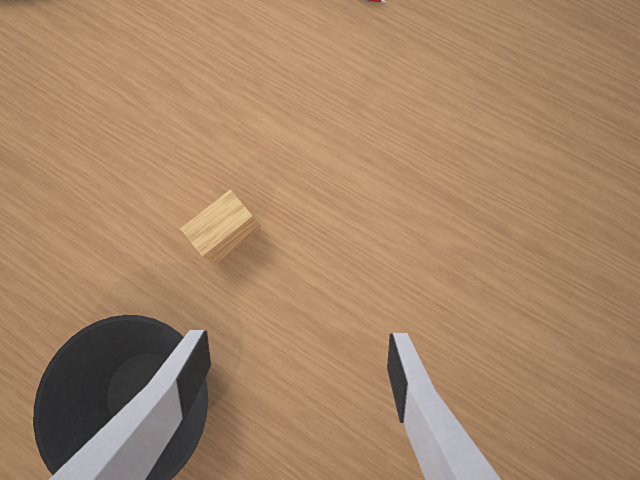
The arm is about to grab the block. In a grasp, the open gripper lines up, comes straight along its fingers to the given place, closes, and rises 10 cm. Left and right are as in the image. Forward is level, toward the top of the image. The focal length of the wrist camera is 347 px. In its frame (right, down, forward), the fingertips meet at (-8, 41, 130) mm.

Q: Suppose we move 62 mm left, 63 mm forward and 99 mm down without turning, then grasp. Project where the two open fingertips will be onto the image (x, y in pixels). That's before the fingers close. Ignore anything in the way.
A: (172, 236) and (268, 237)

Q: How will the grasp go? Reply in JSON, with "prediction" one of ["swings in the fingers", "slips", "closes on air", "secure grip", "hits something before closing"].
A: {"prediction": "slips"}
